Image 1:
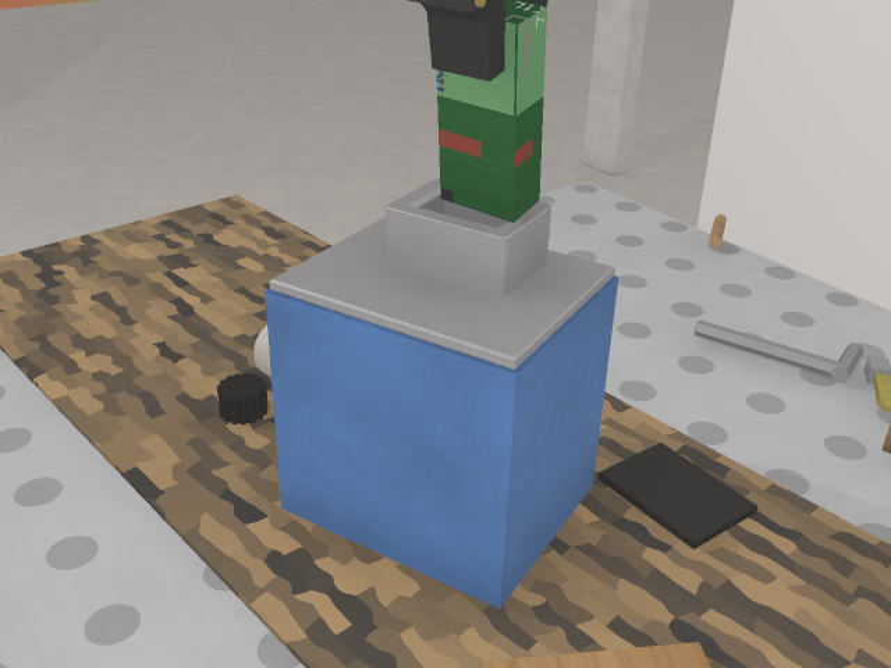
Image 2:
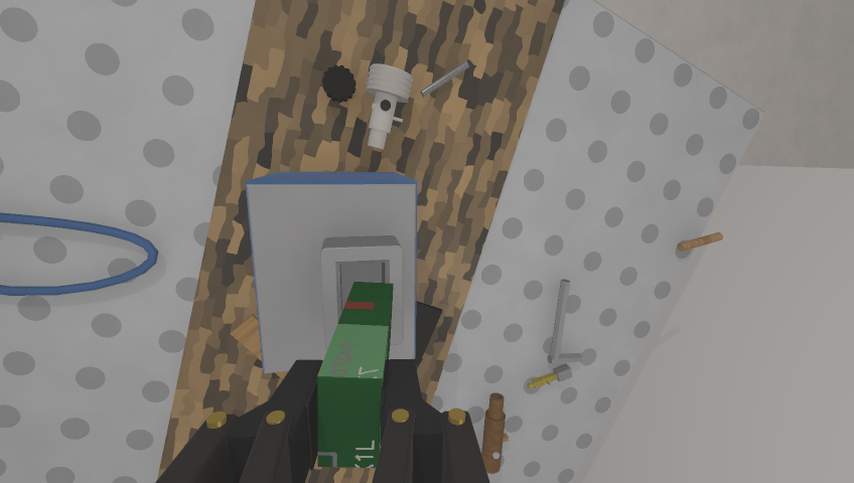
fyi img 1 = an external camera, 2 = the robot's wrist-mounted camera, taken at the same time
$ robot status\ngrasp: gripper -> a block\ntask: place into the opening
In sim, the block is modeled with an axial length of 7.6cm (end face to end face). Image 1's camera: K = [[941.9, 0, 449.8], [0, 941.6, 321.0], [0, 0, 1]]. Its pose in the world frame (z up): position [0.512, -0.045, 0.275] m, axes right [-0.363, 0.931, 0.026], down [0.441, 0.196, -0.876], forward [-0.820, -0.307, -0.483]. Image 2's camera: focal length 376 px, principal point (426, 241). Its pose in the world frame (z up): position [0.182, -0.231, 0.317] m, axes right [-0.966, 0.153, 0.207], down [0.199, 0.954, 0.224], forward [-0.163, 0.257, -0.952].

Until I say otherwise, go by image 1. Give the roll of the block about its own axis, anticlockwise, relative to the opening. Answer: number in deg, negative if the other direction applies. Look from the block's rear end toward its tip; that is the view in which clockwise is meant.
-3

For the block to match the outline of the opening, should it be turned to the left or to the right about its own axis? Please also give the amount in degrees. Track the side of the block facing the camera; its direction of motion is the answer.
Right, 3°

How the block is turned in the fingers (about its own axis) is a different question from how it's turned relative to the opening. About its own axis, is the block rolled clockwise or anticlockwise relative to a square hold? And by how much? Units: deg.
Clockwise, 3°

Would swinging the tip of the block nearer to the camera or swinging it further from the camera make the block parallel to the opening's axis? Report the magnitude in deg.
Nearer, 9°

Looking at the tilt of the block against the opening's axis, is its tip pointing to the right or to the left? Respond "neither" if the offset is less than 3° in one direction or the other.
neither

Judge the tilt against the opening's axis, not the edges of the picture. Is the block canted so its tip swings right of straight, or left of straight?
Right

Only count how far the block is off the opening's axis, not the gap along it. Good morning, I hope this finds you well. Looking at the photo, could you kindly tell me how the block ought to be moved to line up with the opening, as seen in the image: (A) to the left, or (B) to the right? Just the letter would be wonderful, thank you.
A

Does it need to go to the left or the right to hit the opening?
left

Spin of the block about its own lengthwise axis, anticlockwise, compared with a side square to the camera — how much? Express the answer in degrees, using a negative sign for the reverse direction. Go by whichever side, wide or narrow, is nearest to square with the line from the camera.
-32

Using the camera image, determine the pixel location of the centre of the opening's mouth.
(469, 205)

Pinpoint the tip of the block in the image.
(489, 200)

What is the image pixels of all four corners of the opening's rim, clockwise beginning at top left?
(414, 204), (444, 187), (523, 206), (496, 225)

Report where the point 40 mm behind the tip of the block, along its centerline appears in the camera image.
(490, 104)

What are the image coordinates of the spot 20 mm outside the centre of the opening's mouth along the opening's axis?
(471, 156)

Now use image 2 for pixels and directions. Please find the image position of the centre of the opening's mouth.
(363, 299)

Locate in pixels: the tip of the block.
(372, 313)

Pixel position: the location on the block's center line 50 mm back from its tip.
(359, 373)

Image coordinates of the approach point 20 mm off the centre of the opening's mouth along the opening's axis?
(365, 315)

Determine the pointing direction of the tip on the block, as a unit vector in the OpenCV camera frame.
[-0.04, -0.27, 0.96]

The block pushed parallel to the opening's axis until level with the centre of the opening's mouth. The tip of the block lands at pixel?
(372, 311)

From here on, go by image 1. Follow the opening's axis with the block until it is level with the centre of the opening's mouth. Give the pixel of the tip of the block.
(489, 206)
